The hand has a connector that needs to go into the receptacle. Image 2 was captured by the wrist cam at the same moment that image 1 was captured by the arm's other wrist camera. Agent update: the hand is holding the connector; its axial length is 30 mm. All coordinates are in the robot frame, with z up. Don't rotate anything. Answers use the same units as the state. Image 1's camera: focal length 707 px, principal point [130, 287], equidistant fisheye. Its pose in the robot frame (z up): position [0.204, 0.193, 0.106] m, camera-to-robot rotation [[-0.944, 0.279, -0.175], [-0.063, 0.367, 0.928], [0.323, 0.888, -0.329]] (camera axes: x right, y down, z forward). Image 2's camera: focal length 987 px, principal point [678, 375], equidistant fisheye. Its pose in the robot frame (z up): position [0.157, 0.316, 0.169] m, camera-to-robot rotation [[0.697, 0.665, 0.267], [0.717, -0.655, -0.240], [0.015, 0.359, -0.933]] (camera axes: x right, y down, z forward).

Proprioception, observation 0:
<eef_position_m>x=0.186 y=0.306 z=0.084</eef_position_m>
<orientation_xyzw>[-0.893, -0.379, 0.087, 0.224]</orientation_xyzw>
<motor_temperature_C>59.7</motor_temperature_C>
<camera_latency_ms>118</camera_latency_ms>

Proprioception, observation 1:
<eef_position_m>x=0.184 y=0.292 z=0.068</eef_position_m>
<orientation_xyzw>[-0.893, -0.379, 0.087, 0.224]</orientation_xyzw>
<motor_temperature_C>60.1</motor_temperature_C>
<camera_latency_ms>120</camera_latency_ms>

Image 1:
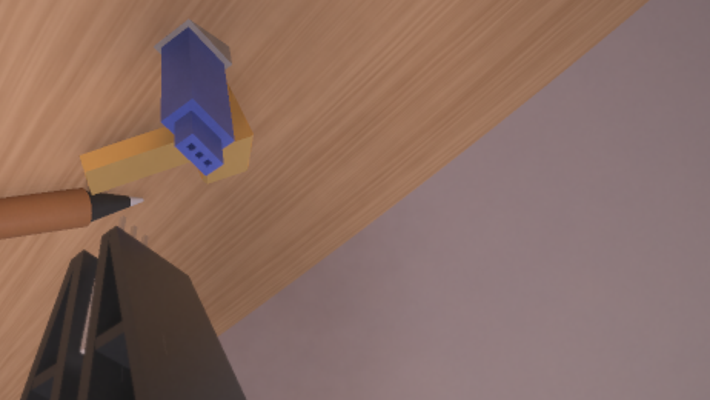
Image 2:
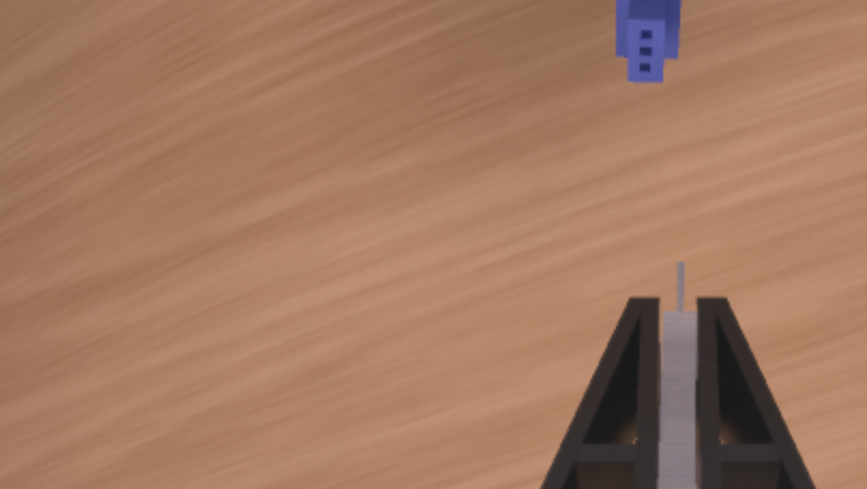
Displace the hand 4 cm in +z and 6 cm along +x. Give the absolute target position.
x=0.244 y=0.292 z=0.108
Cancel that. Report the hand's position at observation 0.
x=0.186 y=0.306 z=0.084
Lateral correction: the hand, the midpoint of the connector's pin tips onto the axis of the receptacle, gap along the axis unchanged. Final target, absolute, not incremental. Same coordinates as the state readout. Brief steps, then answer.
Now at x=0.184 y=0.292 z=0.068
Move by x=-0.011 y=0.004 z=0.006
x: 0.184 - 0.011 = 0.173
y: 0.292 + 0.004 = 0.296
z: 0.068 + 0.006 = 0.074
Final answer: x=0.173 y=0.296 z=0.074
